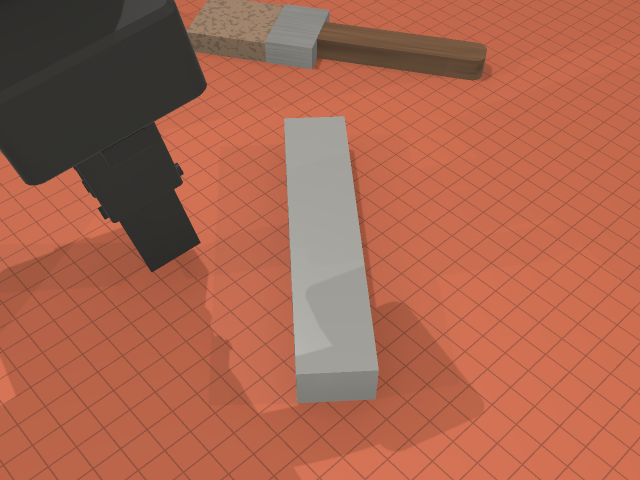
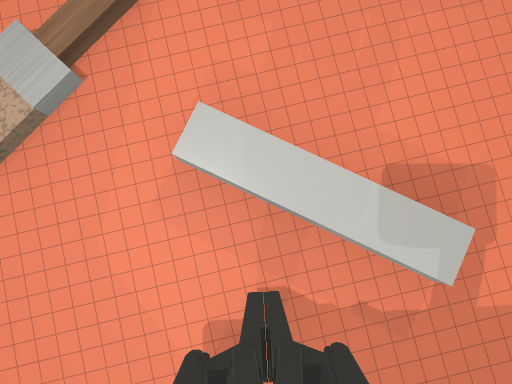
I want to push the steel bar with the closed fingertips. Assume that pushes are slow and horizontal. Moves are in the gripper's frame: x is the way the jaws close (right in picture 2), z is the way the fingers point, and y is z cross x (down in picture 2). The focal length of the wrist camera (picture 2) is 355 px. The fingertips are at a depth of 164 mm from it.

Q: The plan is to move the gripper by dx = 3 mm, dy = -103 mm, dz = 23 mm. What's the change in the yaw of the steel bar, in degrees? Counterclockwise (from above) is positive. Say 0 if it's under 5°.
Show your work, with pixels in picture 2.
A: The push goes from (264, 315) to (258, 96).
In picture 2, it goes mostly up.
The center of mass is at (317, 192).
The push's line passes left of the center of mass.
Pushing up, left of the center of mass, turns it clockwise.
Answer: -35

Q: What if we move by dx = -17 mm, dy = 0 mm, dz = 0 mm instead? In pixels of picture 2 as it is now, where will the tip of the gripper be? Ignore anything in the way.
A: (228, 317)

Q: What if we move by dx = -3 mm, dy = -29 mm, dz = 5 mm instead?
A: (253, 251)

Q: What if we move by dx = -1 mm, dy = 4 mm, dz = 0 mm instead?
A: (261, 324)
